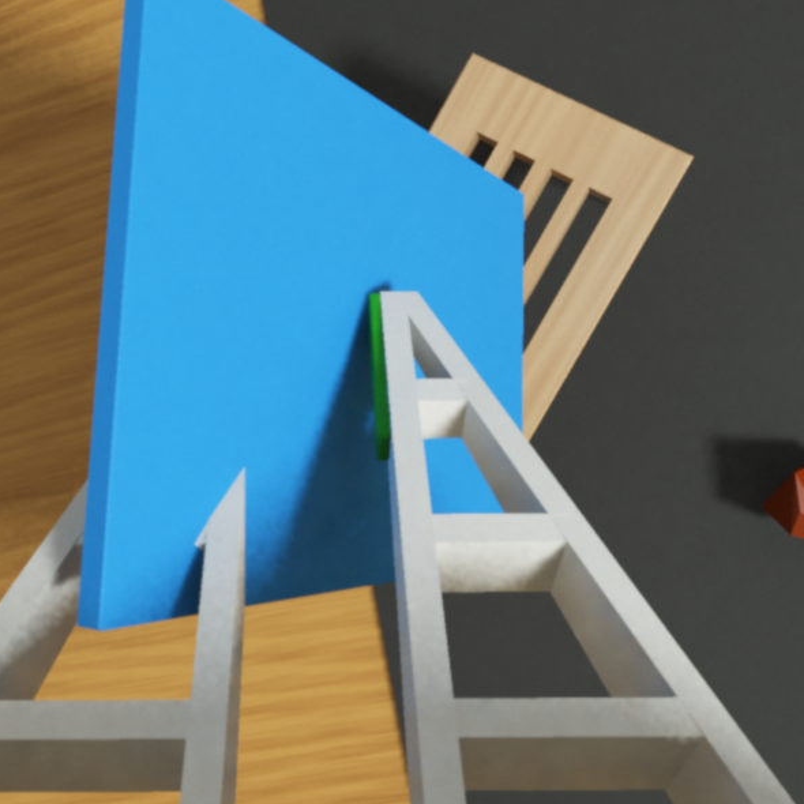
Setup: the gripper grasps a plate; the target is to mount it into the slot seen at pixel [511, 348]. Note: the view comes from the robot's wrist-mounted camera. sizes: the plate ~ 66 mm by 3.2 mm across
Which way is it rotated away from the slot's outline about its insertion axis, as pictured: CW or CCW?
CCW
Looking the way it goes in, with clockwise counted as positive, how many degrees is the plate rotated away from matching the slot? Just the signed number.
-30
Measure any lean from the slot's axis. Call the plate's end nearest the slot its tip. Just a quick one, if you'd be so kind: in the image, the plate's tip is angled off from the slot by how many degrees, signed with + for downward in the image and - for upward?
+5°
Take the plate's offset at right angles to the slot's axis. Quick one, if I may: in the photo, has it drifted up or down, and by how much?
Down, 4.6 mm
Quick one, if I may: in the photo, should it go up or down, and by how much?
Up, 4.6 mm
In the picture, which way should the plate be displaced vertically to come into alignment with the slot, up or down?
Up
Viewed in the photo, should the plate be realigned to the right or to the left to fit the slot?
Left
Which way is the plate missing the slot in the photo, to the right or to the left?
It's missing it to the right.
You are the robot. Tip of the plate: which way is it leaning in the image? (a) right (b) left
a
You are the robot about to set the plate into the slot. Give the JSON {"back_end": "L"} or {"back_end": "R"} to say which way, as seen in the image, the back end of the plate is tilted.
{"back_end": "L"}
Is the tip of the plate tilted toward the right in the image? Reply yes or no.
yes
